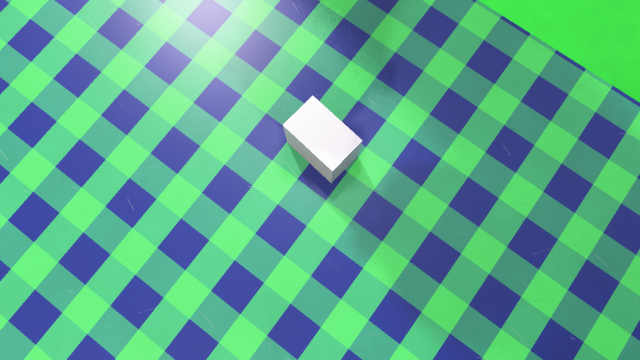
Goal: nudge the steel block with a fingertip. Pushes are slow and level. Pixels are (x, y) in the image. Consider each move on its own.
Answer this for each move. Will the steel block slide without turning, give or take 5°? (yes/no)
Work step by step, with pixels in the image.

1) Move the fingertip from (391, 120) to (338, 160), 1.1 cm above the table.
Center of mass: (322, 141)
Looking along the push, its line passes 1.5 cm left of the center of mass.
Pushing on the left turns it clockwise.
Answer: no

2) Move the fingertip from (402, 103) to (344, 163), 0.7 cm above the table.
Center of mass: (322, 141)
Looking along the push, its line passes 1.8 cm left of the center of mass.
Pushing on the left turns it clockwise.
Answer: no

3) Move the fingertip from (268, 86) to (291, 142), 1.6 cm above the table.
Center of mass: (322, 141)
Looking along the push, its line passes 1.8 cm right of the center of mass.
Pushing on the right turns it counterclockwise.
Answer: no

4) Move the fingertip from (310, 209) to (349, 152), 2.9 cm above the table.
Center of mass: (322, 141)
Looking along the push, its line passes 1.9 cm right of the center of mass.
Pushing on the right turns it counterclockwise.
Answer: no
